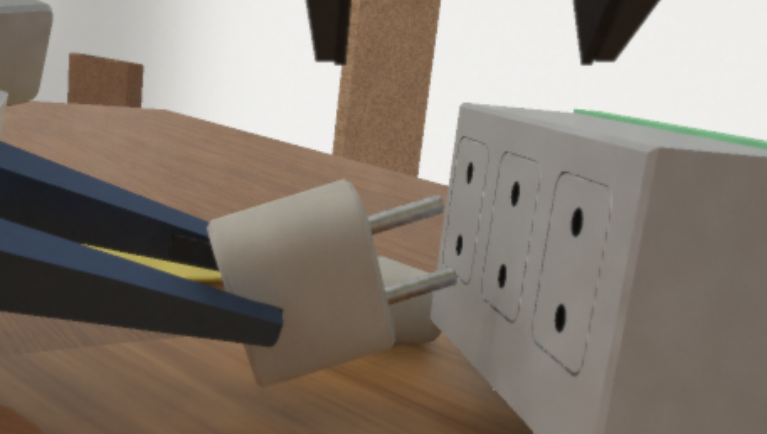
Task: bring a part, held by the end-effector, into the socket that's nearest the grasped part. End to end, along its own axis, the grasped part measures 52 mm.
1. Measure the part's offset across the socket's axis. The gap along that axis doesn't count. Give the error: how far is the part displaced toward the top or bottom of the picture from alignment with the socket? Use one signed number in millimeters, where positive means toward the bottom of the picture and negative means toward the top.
+2 mm
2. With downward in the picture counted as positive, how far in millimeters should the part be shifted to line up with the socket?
-2 mm
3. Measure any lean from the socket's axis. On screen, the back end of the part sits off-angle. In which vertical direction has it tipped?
Down
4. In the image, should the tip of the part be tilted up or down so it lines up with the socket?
down
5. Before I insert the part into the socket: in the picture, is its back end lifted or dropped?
Dropped
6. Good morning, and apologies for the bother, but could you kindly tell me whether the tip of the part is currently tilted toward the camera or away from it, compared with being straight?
Toward
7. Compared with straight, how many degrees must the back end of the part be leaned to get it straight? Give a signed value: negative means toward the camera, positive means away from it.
-3.7°
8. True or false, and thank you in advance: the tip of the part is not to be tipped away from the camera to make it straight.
False
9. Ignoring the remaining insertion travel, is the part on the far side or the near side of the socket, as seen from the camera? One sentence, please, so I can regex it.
It is on the far side.
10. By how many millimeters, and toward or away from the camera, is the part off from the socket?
5 mm away from the camera.
